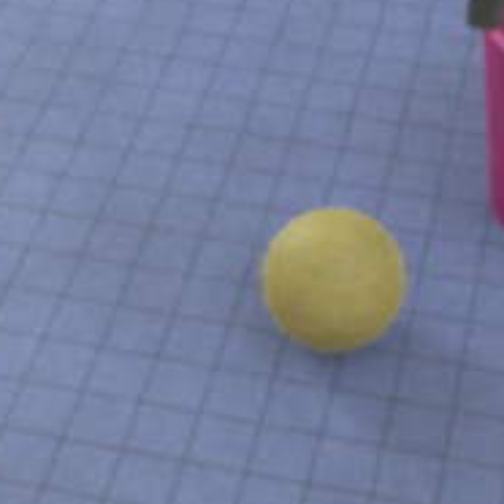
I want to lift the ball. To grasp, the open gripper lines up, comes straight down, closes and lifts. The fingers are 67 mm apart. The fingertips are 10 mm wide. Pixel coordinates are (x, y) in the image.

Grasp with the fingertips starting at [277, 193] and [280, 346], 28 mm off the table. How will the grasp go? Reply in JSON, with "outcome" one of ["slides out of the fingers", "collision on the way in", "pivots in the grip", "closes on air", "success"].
{"outcome": "slides out of the fingers"}
